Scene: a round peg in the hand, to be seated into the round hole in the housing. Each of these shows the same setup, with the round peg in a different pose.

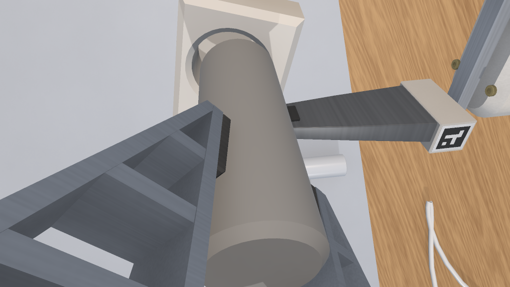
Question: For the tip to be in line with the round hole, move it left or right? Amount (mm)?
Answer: left, 3 mm

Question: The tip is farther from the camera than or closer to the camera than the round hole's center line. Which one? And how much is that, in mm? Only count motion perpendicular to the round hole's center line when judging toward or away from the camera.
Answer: closer, 1 mm

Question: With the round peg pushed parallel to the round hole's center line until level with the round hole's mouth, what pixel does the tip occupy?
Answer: [237, 70]

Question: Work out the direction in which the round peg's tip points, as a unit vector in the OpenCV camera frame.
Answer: [-0.10, -0.66, 0.74]

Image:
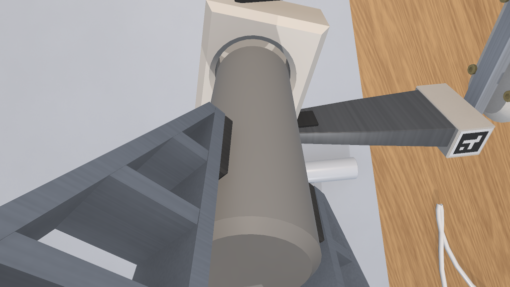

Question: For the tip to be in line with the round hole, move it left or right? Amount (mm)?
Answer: 0 mm

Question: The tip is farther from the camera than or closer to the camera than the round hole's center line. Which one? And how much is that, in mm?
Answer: 0 mm

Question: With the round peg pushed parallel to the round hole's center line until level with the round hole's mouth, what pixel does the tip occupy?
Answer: [252, 78]

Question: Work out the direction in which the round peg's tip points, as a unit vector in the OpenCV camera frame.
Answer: [0.00, -0.63, 0.78]

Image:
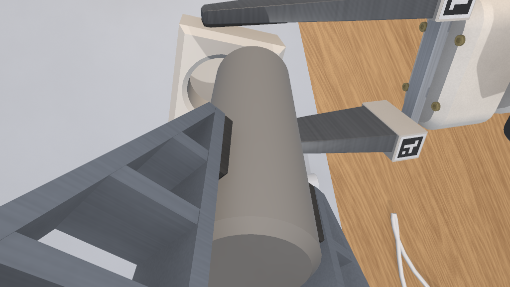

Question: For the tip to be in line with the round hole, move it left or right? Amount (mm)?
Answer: left, 13 mm

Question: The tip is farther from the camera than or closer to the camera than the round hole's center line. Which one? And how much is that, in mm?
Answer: closer, 8 mm

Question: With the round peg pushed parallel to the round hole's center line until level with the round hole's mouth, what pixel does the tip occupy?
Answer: [249, 67]

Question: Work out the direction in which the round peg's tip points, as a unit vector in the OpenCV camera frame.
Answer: [0.00, -0.63, 0.78]

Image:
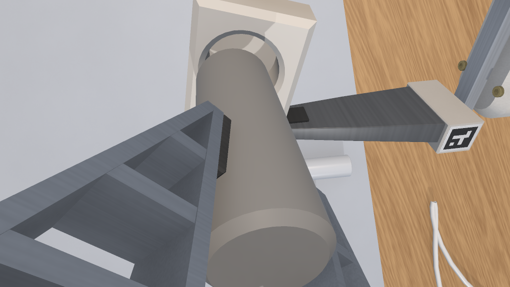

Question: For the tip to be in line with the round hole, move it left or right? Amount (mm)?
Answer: right, 3 mm

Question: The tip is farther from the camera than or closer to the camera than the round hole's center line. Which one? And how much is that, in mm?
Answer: farther, 2 mm

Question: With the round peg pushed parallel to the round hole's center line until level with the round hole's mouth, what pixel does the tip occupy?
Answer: [232, 78]

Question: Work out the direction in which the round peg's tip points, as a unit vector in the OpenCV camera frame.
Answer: [-0.14, -0.60, 0.79]

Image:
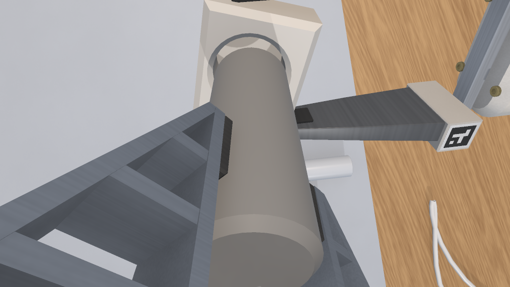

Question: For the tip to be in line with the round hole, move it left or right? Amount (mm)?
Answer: 0 mm

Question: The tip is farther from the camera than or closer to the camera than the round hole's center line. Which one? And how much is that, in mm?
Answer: 0 mm

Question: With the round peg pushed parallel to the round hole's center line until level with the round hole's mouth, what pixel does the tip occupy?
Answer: [250, 74]

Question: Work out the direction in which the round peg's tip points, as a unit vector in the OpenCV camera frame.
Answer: [-0.02, -0.62, 0.79]

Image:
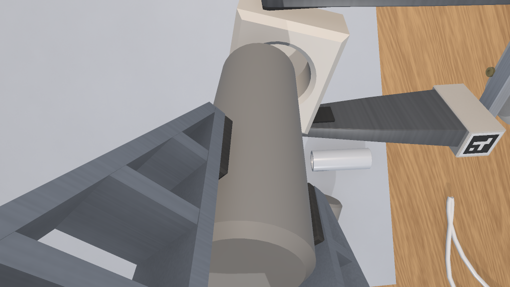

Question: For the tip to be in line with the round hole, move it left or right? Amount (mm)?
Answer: right, 7 mm

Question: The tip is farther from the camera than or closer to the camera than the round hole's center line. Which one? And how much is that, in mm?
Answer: closer, 7 mm

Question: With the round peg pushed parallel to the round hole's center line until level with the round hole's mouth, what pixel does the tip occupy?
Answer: [260, 62]

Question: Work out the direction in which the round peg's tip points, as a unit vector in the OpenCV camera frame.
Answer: [0.04, -0.65, 0.76]
